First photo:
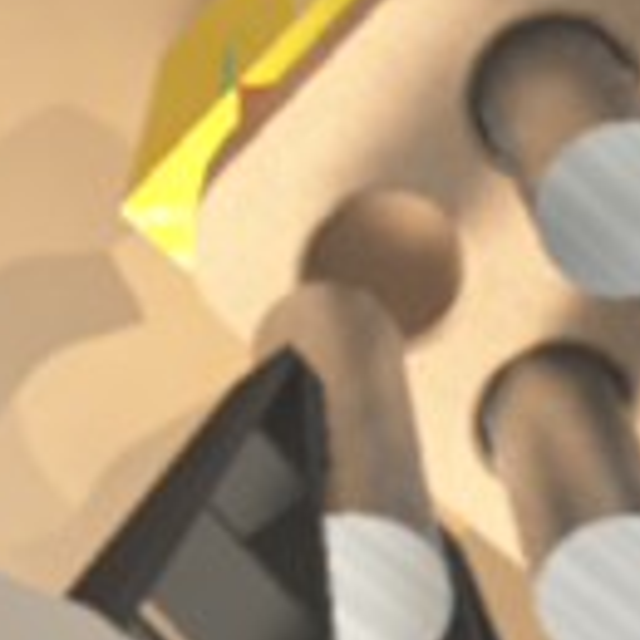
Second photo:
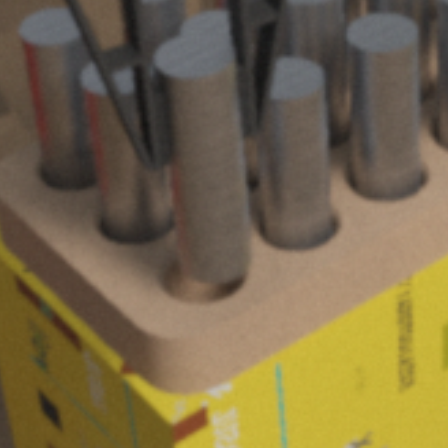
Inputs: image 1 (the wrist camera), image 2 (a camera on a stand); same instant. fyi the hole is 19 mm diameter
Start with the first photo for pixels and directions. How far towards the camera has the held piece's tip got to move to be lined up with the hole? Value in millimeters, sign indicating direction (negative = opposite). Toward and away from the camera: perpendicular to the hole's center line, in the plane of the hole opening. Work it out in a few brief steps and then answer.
The first photo: tip at [326, 352], hole at [385, 272]
The second photo: tip at [216, 259], hole at [203, 273]
Let g be the gap along the axis, d the offset away from the first photo's camera, and s the offset to the right in the first photo
s ≈ -7.8 mm
In the first photo it looks 7.5 mm out along the axis: 0.34 g + 0.94 d + 0.05 s = 7.5
In the second photo it looks 2.8 mm out along the axis: 0.76 g - 0.1 d + 0.64 s = 2.8
Solving: g = 10.8 mm, d = 4.5 mm
=> 4.5
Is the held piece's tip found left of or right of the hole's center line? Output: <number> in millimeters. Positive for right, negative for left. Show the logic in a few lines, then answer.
Tip at [326, 352], hole at [385, 272]
Gap along the axis ≈ 10.7 mm
Pushed straight in, it lands at [323, 317]
Its miss has a component of 67.3 px left
Scale that way ≈ 8.67 px/mm
Offset = 67.3 / 8.67 = 7.8 mm
=> -7.8
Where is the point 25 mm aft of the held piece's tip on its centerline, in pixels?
[335, 449]
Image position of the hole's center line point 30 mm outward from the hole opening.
[404, 374]
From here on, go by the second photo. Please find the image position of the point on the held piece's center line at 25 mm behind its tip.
[206, 170]
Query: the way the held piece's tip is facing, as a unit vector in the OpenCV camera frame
[0.07, 0.80, 0.59]
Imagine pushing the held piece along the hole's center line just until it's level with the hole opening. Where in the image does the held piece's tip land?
[219, 295]
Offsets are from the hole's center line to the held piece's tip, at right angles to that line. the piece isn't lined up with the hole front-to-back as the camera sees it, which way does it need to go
back, away from the camera
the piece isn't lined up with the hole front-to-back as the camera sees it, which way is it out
forward, toward the camera
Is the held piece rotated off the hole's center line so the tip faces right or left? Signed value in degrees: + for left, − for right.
0
